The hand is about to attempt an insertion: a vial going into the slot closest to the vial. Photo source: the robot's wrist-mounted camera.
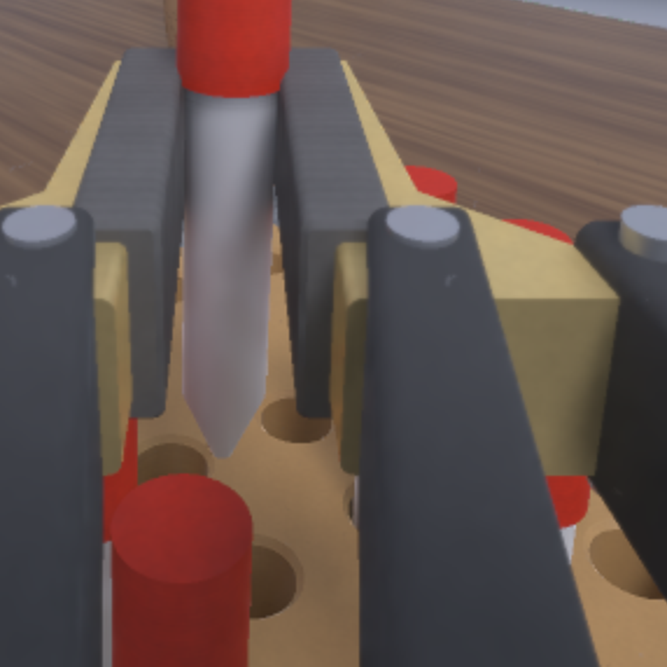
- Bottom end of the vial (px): (222, 451)
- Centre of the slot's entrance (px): (252, 574)
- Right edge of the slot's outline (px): (297, 576)
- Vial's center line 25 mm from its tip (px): (227, 256)
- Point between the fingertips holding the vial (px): (230, 118)
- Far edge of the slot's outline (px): (252, 539)
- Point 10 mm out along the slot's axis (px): (254, 502)
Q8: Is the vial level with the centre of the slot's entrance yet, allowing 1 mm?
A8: No
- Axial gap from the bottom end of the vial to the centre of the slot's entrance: 17.1 mm
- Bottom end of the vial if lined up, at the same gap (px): (256, 449)
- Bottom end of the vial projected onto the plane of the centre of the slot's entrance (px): (218, 575)
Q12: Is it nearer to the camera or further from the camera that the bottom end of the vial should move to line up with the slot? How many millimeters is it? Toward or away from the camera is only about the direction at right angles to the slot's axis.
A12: 0.4 mm further
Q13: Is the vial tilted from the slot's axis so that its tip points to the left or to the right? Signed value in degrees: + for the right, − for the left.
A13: 0
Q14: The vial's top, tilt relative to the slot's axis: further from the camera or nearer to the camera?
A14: Nearer
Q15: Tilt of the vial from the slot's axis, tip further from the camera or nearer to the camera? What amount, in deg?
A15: 3 degrees further
